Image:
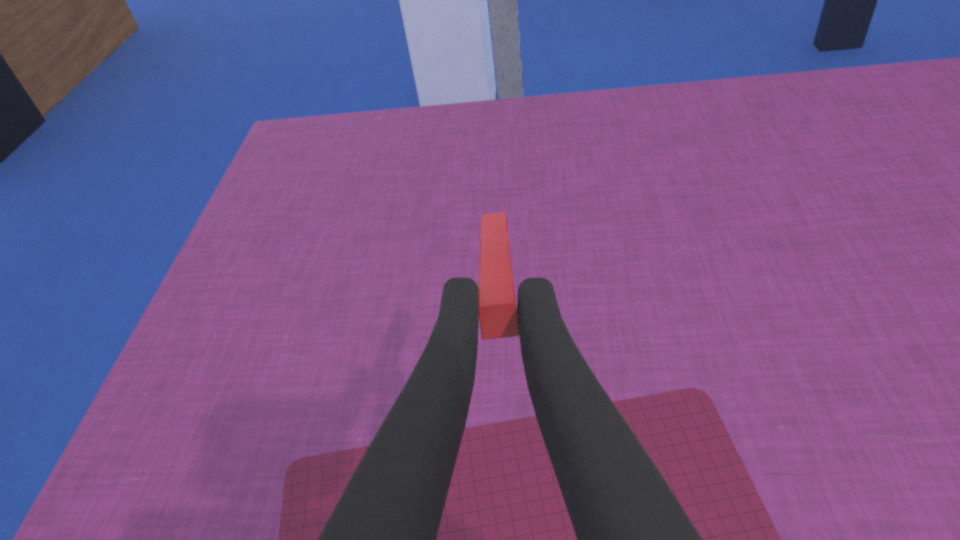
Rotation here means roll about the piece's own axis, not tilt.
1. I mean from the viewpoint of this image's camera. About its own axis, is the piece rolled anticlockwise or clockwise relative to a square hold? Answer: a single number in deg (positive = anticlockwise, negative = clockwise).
7
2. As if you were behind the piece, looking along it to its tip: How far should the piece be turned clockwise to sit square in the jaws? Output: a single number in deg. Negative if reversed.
7
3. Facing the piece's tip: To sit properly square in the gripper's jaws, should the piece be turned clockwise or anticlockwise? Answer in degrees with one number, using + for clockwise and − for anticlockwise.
-7
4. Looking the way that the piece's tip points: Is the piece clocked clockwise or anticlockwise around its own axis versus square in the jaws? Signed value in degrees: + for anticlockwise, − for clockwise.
7
